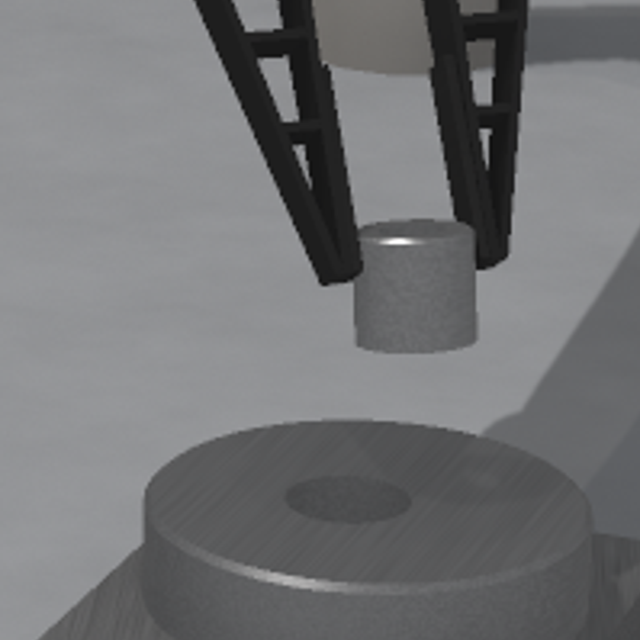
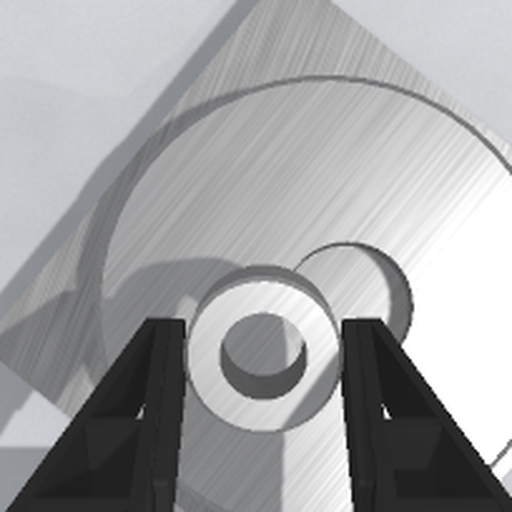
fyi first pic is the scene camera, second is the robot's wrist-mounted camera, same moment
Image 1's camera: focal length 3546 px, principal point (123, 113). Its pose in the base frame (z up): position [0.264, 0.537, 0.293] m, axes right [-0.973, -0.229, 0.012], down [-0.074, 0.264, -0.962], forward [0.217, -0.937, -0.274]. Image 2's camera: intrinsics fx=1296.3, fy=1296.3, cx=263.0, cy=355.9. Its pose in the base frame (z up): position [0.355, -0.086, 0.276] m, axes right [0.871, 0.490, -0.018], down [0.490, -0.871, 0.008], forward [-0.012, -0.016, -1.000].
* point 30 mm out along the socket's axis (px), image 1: (352, 347)
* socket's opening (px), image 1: (347, 499)
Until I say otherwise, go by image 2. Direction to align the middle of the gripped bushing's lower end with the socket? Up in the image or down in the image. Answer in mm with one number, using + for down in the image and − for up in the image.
-5
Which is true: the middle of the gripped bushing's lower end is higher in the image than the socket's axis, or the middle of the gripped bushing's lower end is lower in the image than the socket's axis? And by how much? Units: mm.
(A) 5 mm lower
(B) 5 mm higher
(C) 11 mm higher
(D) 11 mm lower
A
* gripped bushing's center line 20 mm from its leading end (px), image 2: (263, 355)
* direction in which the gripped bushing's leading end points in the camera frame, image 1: [0.05, 0.99, 0.14]
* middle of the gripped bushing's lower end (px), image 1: (416, 340)
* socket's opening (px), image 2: (347, 307)
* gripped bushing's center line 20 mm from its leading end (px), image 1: (412, 235)
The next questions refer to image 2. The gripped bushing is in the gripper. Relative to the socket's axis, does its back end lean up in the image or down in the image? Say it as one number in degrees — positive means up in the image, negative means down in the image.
-8
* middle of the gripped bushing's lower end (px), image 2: (263, 336)
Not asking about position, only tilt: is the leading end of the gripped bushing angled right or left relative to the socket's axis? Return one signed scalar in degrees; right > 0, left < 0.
-1
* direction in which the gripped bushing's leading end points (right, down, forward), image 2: [0.00, -0.15, 0.99]
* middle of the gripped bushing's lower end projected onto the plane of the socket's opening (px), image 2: (266, 337)
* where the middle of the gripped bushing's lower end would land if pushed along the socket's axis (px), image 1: (411, 481)
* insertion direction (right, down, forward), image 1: [-0.01, 0.96, 0.27]
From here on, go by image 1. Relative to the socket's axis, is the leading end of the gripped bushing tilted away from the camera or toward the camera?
toward
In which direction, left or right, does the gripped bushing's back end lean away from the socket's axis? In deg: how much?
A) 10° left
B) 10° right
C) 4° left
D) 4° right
C
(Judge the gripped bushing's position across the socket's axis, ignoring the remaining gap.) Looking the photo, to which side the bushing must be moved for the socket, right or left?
Left
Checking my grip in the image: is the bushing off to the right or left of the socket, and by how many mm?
Right, 12 mm
